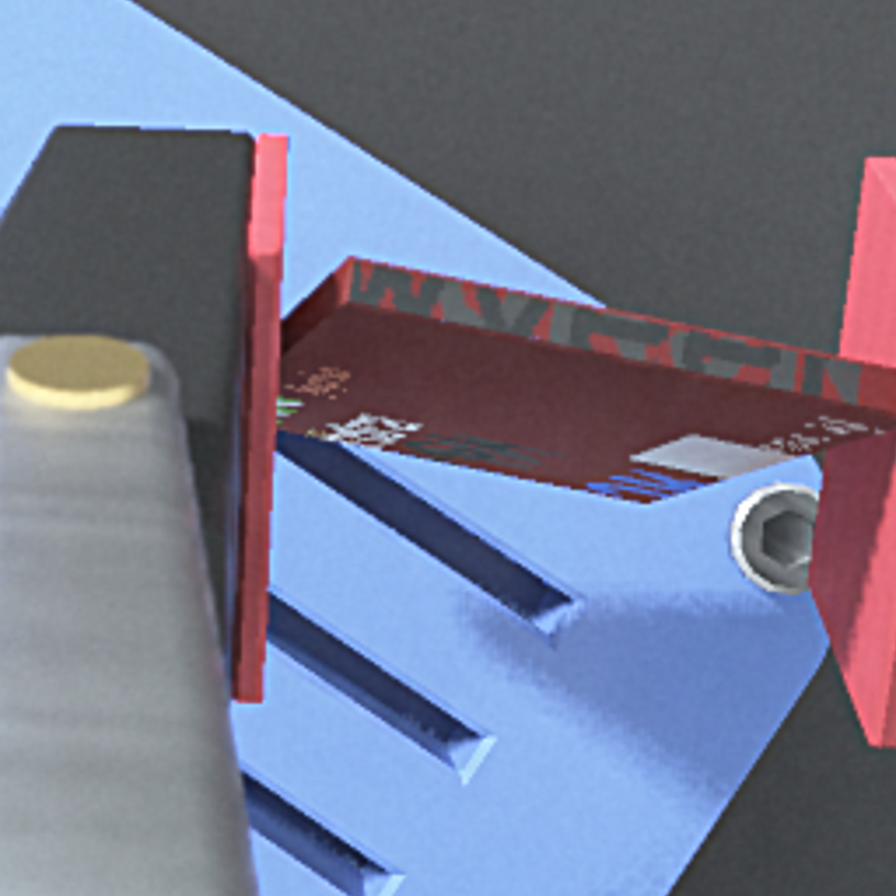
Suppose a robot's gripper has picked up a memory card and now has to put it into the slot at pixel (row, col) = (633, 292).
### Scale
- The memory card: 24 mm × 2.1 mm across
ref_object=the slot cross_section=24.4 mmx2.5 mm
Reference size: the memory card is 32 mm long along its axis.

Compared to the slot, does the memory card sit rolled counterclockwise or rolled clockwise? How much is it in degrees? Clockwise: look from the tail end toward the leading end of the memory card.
Counterclockwise, 23°
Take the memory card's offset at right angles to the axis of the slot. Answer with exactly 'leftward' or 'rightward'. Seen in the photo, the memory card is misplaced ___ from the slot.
rightward
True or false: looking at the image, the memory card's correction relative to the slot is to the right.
False
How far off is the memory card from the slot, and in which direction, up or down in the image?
11.0 mm up
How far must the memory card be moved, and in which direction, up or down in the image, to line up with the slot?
11.0 mm down
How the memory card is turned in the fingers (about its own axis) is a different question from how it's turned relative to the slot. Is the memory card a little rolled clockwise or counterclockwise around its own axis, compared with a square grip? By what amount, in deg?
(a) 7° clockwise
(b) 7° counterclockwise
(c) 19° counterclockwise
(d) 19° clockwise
a
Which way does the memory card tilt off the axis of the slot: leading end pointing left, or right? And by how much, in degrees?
Left, 11°
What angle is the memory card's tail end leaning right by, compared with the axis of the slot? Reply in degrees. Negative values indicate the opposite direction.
11
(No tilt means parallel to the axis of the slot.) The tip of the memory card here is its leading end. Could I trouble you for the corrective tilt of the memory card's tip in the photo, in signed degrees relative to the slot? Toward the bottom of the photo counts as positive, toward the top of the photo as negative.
-8°
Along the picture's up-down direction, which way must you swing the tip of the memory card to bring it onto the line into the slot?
Upward
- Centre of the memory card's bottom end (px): (431, 441)
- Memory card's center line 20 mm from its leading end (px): (544, 384)
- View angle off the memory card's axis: 17°
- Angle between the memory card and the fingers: 36°
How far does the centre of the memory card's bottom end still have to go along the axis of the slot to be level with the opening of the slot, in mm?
Can't tell exactly when looking along the axis: roughly 4 to 19 mm. A look from the side would help.
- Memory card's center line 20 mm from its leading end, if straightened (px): (461, 443)
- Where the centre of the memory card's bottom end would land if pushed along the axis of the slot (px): (421, 441)
